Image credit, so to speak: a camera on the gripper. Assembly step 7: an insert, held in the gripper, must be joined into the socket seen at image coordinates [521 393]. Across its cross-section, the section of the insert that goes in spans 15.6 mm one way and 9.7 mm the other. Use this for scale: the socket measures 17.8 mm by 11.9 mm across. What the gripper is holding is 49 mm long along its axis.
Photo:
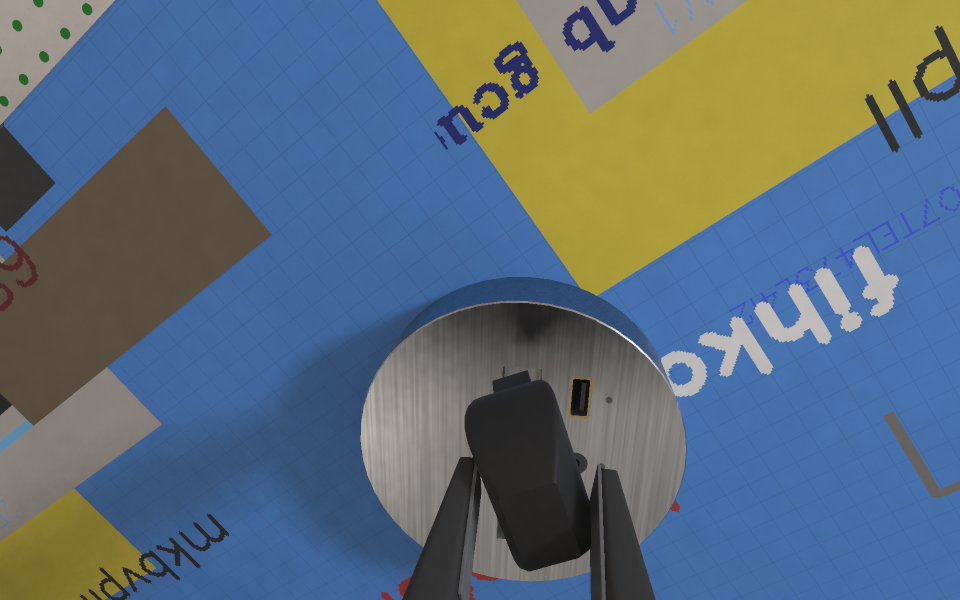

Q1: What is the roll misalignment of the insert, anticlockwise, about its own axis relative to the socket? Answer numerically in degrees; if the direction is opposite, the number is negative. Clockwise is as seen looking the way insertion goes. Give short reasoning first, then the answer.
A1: Across its tip, its midline runs from [501, 403] to [534, 393]
Matched to the socket, that would run from [501, 398] to [535, 398]
So it's rolled about 19° anticlockwise
So: 19
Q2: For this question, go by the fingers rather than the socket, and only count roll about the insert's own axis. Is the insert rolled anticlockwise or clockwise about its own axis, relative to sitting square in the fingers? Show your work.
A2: Across its tip, its midline runs from [501, 403] to [534, 393]
Square in the fingers, that would run from [501, 398] to [535, 398]
So it's rolled about 19° anticlockwise
So: Anticlockwise
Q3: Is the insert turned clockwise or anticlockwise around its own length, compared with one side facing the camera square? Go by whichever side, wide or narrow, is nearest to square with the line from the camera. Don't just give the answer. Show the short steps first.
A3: Across its tip, its midline runs from [501, 403] to [534, 393]
Square to the camera, that would run from [501, 401] to [535, 395]
So it's rolled about 8° anticlockwise
So: Anticlockwise
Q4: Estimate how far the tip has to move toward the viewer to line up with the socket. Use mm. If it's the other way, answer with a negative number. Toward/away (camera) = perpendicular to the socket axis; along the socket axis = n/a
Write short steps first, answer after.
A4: Tip at [518, 398], socket at [521, 393]
Gap along the axis ≈ 22.8 mm
Pushed straight in, it lands at [522, 361]
Its miss has a component of 31.6 px toward the viewer
Scale that way ≈ 2.91 px/mm
Offset = 31.6 / 2.91 = 10.9 mm
So: -10.9
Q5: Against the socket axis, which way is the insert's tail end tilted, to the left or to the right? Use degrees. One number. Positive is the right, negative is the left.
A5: 8
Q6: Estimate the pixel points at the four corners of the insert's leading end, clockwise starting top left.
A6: [493, 380], [526, 370], [542, 416], [510, 426]
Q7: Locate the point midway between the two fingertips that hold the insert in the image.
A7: [536, 478]
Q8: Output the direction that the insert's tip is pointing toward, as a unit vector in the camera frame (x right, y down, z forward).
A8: [-0.03, -0.34, 0.94]
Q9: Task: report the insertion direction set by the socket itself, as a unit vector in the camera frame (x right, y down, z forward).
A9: [0.11, -0.34, 0.93]
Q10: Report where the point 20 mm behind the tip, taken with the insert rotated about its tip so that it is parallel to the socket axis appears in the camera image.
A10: [513, 440]
